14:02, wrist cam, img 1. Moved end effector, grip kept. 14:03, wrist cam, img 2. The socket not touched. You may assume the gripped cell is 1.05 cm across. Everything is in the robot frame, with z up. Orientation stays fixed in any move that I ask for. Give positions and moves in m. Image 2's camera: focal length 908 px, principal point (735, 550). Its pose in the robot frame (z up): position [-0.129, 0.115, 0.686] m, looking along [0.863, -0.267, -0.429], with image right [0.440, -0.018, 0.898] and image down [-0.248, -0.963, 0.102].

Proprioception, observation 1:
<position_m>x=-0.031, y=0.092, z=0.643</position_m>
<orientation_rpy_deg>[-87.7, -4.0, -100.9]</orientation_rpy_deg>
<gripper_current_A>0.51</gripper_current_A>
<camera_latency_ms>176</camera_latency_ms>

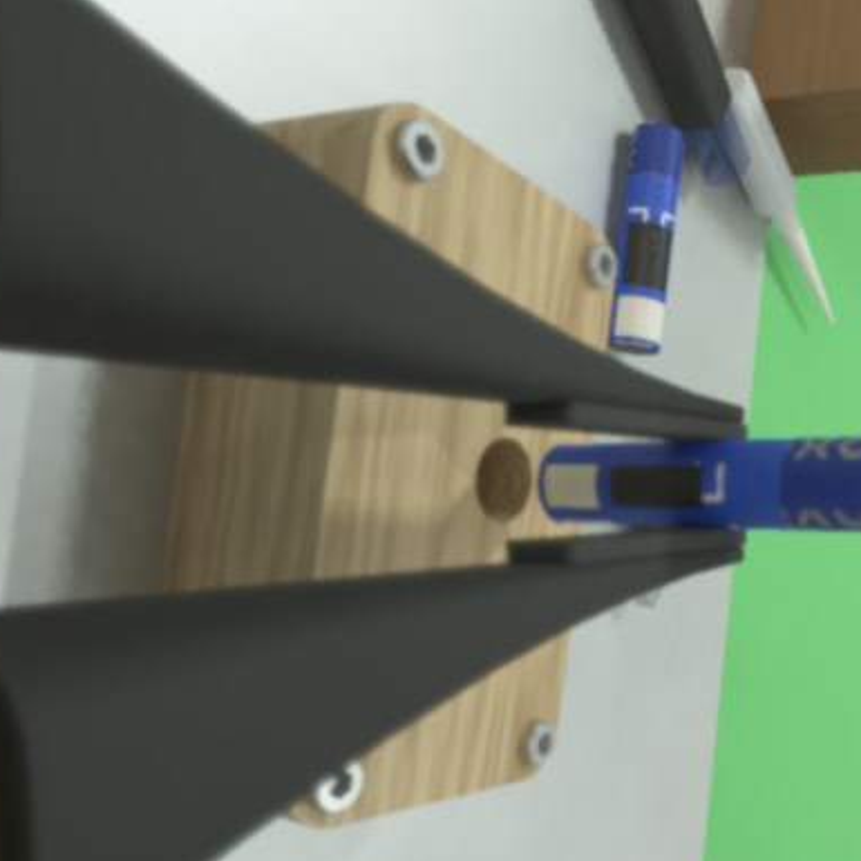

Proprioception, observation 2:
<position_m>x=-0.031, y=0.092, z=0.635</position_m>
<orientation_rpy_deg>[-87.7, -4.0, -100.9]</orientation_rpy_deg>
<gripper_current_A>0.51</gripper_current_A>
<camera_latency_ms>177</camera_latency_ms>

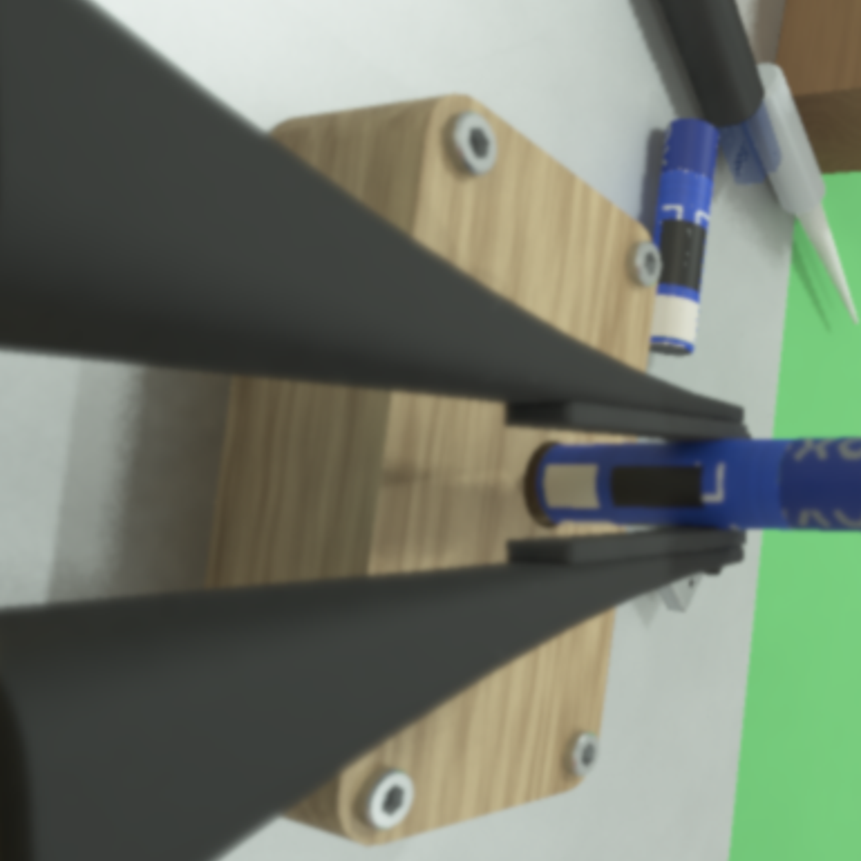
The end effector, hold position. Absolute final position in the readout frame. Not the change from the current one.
x=-0.031, y=0.092, z=0.635
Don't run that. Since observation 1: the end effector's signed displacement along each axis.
x=0.000, y=0.000, z=-0.008
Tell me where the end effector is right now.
x=-0.031, y=0.092, z=0.635
